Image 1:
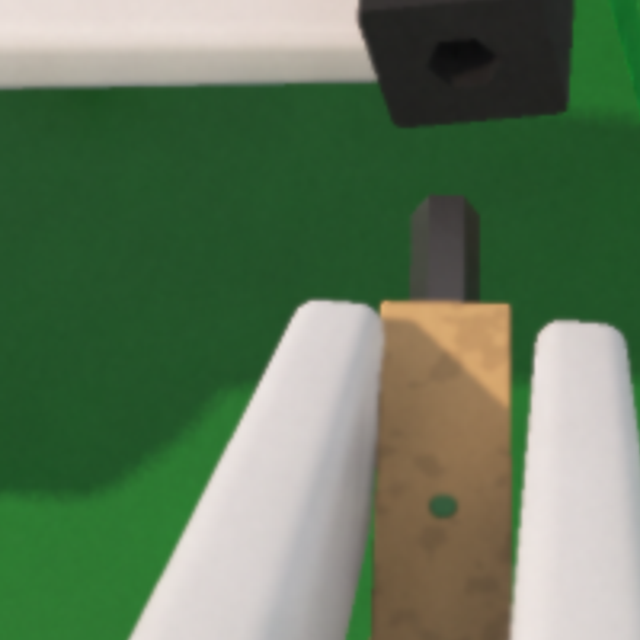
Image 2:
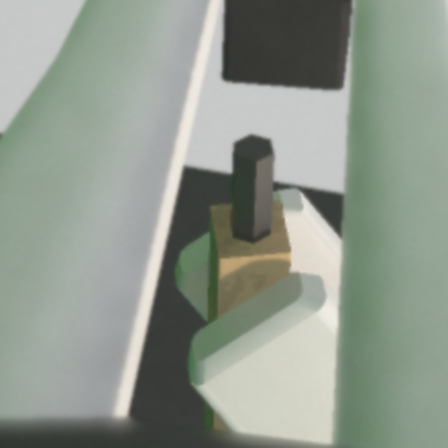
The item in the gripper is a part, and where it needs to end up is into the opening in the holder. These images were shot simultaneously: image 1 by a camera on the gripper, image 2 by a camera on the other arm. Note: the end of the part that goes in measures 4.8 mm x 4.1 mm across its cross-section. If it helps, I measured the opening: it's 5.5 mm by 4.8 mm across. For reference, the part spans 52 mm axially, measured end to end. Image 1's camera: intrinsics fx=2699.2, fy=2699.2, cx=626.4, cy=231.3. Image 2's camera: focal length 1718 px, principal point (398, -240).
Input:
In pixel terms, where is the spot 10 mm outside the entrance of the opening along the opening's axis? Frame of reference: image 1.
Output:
(454, 170)
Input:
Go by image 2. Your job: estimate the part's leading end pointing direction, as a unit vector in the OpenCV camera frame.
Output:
[0.07, -0.90, -0.43]
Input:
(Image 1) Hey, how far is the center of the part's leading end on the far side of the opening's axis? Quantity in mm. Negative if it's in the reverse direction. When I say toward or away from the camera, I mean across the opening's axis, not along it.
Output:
3.2
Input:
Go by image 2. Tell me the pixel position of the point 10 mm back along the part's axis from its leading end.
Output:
(250, 221)
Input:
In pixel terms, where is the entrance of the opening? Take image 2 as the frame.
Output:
(287, 51)
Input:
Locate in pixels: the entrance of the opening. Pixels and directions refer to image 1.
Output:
(464, 63)
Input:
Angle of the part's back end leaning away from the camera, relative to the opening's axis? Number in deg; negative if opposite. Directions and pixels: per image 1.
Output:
-0.8
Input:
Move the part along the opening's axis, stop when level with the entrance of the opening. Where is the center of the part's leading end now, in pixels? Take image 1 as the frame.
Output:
(457, 93)
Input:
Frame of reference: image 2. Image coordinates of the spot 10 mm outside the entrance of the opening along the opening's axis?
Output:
(283, 133)
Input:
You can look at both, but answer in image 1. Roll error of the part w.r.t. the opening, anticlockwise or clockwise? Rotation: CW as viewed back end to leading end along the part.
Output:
Clockwise
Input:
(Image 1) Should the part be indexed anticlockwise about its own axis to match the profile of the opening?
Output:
Yes
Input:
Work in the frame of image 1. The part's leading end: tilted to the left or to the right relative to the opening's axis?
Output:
Left
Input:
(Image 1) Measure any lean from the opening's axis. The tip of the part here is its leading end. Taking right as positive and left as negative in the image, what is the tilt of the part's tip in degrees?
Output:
-3.5°
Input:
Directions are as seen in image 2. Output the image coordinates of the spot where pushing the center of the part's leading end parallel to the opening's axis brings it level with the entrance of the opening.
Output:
(257, 55)
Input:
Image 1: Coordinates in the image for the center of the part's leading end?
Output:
(446, 213)
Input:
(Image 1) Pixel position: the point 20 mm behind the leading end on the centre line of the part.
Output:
(443, 449)
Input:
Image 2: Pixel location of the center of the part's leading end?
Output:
(253, 147)
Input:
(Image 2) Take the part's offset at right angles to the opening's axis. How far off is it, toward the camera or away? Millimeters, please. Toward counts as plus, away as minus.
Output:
+0.9 mm
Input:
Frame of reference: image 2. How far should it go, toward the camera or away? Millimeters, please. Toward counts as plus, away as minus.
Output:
-0.9 mm
